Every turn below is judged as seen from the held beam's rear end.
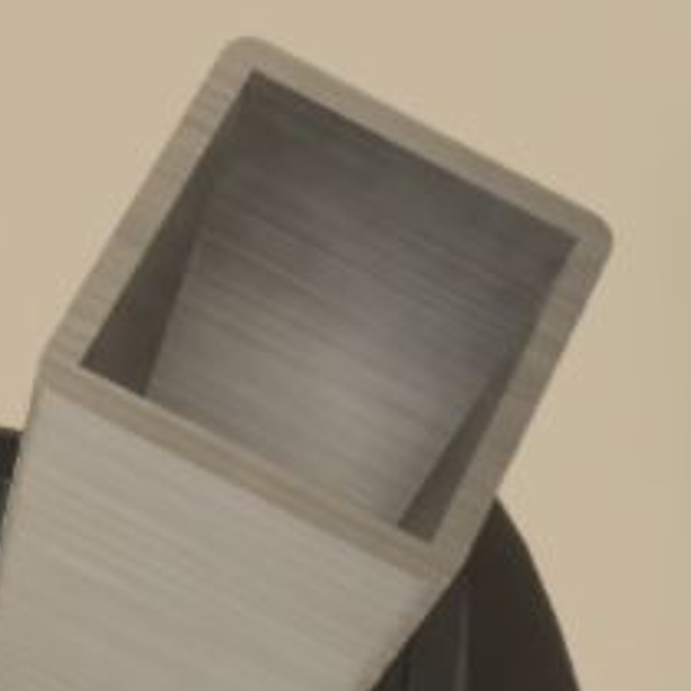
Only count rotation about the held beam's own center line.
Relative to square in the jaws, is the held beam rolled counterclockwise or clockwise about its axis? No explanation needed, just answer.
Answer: Counterclockwise
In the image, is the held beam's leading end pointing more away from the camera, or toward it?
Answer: Toward
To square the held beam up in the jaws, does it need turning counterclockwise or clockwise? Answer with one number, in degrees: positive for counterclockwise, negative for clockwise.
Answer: -17
